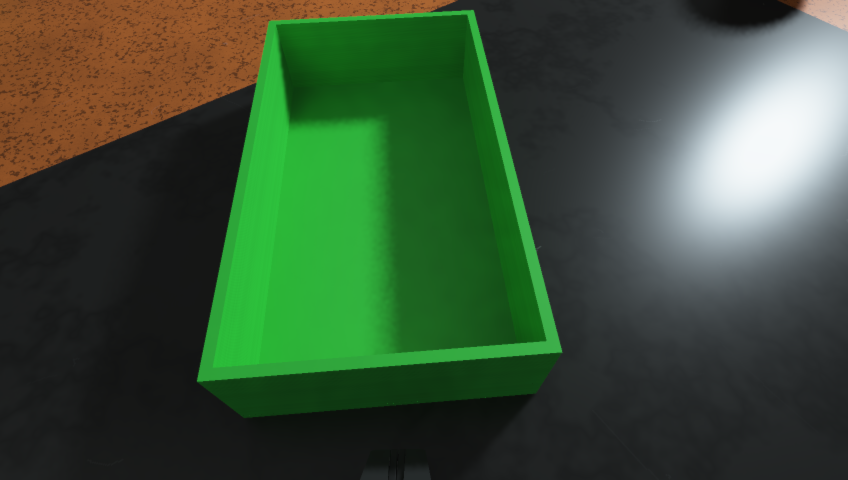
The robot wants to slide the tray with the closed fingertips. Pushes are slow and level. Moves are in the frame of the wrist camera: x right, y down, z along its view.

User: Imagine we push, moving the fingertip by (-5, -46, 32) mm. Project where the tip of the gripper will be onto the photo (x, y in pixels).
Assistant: (390, 306)

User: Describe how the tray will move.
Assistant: It slides along with almost no turn.

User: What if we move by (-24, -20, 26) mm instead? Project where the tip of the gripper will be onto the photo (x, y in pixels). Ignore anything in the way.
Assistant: (342, 373)
